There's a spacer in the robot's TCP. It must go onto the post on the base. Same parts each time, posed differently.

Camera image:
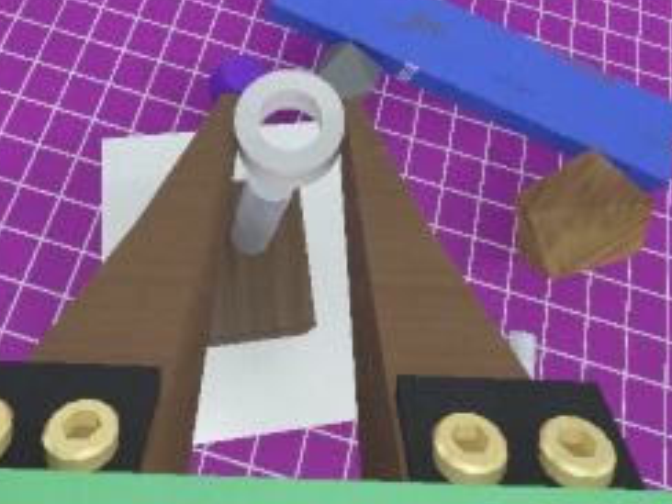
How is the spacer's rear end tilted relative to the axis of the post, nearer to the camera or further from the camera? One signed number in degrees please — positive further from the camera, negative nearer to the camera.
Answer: 4

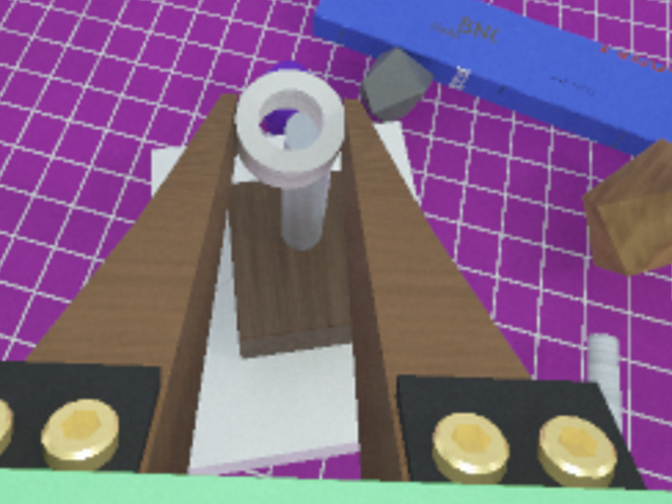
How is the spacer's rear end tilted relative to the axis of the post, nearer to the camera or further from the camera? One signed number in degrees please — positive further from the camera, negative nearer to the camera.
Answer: 0
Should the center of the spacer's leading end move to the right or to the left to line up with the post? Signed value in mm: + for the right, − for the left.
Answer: 4

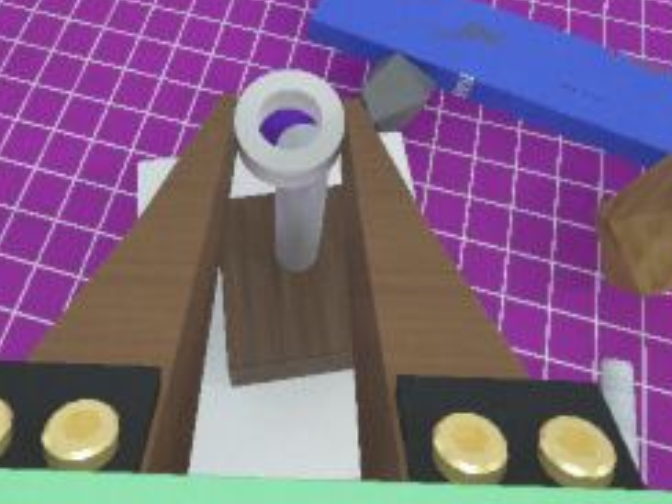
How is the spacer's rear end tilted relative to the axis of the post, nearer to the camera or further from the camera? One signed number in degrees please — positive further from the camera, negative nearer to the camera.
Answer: 0
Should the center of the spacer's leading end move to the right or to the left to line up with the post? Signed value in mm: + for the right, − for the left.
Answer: 3

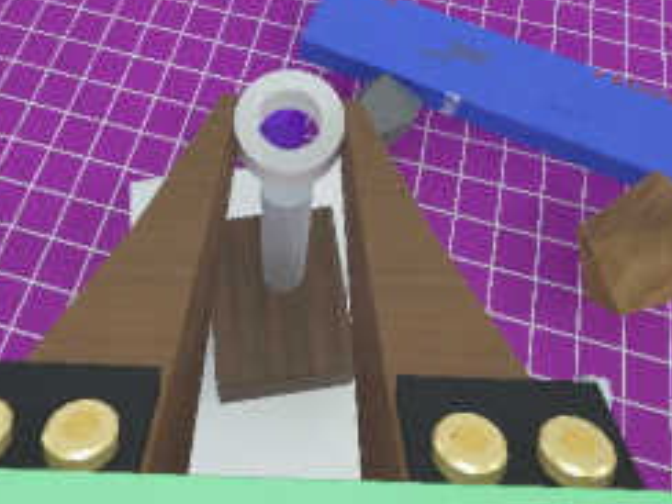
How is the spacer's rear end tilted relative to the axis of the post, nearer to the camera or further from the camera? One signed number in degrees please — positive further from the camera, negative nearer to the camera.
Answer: 0
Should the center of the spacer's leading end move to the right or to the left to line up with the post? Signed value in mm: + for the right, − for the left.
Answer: 0

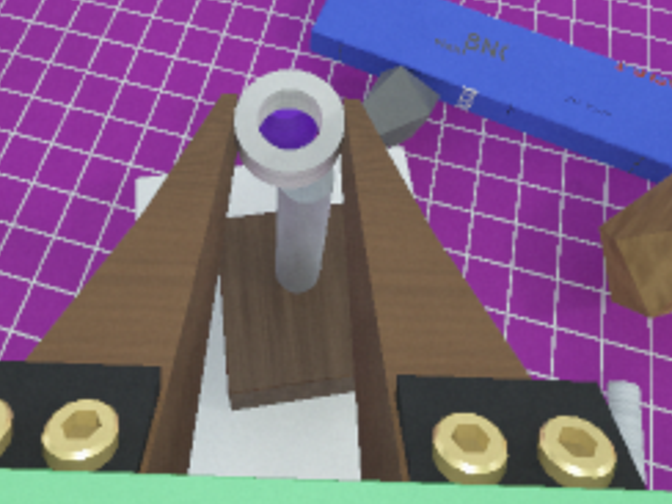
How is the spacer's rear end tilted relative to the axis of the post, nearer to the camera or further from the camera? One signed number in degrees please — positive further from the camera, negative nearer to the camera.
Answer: 0
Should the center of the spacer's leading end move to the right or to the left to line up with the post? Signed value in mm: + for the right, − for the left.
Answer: 4

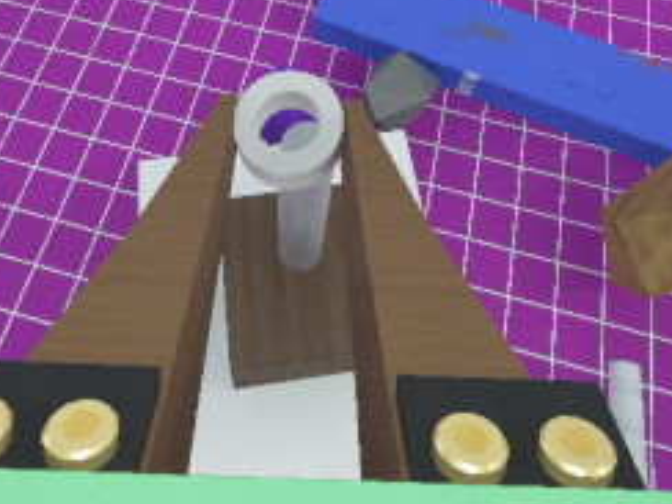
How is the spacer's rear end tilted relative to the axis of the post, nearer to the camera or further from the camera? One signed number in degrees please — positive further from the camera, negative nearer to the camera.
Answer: -2
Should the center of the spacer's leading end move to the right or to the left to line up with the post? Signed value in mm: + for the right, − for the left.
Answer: 3
